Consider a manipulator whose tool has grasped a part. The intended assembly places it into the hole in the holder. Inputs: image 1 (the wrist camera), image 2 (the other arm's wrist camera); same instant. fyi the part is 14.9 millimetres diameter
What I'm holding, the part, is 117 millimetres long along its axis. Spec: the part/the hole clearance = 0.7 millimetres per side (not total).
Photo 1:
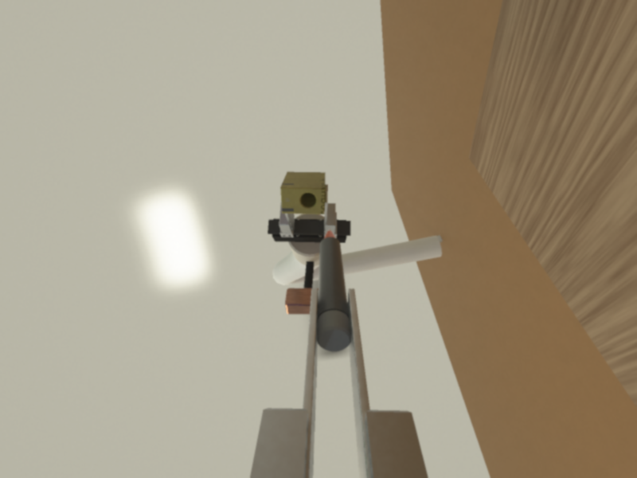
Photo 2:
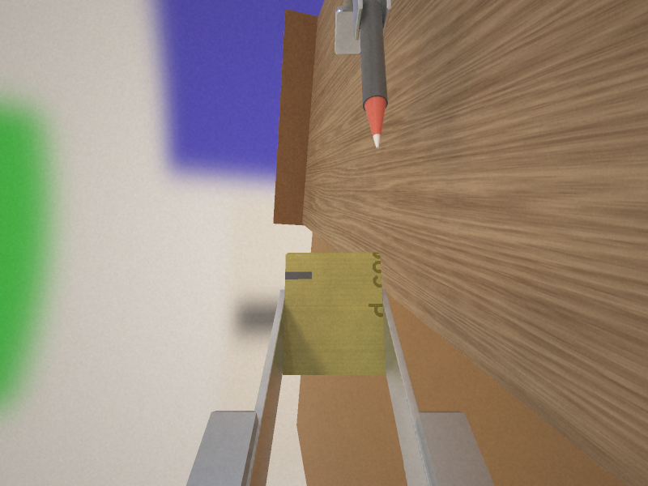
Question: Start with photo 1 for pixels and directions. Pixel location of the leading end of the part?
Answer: (329, 229)

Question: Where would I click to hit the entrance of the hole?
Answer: (308, 200)

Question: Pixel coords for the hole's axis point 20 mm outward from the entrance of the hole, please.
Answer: (307, 208)

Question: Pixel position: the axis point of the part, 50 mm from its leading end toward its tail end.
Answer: (330, 260)

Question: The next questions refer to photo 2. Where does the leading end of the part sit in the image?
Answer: (377, 147)

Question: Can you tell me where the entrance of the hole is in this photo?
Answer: (342, 257)

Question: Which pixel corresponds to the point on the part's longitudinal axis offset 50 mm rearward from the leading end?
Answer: (373, 77)

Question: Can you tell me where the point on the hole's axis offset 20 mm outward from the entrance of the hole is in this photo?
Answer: (342, 220)

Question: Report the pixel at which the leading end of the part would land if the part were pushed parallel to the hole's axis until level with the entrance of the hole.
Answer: (382, 257)

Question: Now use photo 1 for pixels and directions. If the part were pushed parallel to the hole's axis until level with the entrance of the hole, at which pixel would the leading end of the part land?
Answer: (329, 199)

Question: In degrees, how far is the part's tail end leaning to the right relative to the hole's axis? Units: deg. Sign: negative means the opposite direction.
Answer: 0

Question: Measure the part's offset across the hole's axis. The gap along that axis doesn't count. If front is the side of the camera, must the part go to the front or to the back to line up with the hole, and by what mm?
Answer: To the back, 2.7 mm.

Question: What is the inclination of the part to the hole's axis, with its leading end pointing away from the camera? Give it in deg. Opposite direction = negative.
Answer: +4

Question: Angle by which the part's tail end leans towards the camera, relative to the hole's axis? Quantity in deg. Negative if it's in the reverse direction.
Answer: +4

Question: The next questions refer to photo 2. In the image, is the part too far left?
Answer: No

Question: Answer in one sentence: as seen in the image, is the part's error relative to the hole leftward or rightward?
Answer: Its error is rightward.
